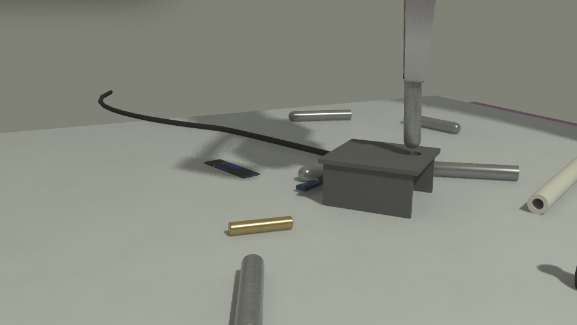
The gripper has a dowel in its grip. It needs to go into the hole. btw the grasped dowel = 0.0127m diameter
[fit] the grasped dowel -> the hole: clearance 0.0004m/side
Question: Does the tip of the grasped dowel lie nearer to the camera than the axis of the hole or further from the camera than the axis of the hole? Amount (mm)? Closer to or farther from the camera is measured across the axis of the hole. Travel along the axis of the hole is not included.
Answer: Hard to tell from this view: probably between 12.0 mm nearer and 1.0 mm further. A closer look or another angle would help.

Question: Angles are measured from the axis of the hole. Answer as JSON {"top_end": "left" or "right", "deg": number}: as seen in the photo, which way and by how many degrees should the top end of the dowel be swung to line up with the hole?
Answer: {"top_end": "right", "deg": 2}

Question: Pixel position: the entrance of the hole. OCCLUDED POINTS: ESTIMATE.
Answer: (412, 153)

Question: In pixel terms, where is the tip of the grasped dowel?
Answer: (412, 148)

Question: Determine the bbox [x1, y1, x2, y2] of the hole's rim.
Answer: [403, 151, 421, 155]

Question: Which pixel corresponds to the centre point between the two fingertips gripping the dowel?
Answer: (413, 80)

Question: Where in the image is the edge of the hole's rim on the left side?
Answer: (403, 152)

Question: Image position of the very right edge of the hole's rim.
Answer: (421, 153)

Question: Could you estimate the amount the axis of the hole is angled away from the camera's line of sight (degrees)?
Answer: 76

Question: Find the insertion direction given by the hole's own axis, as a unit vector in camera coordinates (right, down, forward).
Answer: [-0.01, 0.96, 0.26]

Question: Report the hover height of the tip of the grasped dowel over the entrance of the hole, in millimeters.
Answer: 4.9

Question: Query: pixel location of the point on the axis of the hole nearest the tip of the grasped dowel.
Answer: (412, 146)

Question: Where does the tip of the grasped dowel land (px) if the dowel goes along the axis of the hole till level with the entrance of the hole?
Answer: (411, 154)
